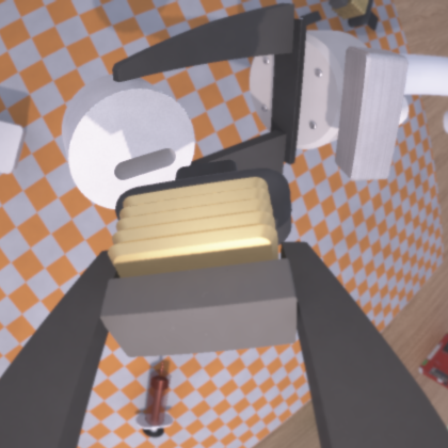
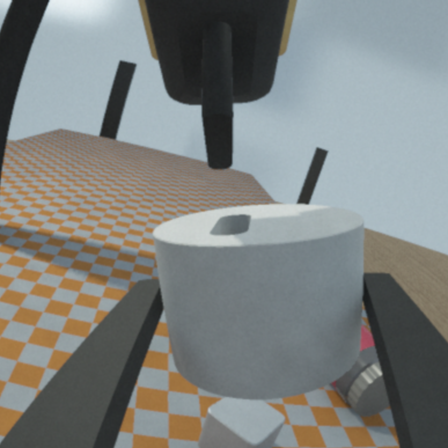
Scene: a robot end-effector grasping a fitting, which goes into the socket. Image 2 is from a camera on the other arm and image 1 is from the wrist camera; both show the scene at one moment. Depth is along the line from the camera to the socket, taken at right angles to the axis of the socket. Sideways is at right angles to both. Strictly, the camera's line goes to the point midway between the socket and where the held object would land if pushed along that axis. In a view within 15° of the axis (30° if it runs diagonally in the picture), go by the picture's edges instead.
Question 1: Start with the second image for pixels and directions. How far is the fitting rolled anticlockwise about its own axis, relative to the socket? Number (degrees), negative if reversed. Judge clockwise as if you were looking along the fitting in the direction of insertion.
7

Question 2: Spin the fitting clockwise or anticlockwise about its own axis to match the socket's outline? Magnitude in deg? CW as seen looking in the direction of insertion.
7 deg clockwise

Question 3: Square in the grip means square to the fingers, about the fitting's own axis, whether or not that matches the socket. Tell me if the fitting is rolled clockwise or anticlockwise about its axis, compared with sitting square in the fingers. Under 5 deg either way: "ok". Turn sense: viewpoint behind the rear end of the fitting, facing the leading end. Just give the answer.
Anticlockwise
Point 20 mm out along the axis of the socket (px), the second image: (226, 143)

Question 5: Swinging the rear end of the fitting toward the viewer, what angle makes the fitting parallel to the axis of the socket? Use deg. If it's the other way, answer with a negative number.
26

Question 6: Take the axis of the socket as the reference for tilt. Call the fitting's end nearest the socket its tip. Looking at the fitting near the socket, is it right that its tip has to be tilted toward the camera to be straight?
No
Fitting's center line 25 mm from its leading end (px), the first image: (205, 207)
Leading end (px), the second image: (219, 145)
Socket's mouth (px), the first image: (145, 163)
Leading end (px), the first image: (206, 168)

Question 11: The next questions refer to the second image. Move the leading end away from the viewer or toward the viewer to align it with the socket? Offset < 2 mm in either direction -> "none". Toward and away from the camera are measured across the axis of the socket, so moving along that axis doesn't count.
Away

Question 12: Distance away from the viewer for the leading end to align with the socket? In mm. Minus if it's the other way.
19.3

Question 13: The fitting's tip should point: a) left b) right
b
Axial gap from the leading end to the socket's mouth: 19.1 mm
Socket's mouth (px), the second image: (232, 223)
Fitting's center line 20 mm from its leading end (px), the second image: (217, 66)
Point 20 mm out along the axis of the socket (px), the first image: (160, 185)
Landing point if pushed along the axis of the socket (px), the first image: (187, 150)
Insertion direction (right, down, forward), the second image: [0.05, 0.95, 0.32]

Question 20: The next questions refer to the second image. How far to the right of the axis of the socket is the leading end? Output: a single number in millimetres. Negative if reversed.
-1.7

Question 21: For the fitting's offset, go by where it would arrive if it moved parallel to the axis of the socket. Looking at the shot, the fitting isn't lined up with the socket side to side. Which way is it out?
Left
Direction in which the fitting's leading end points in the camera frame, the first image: [-0.02, -0.70, 0.71]
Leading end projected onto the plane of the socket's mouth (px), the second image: (226, 241)
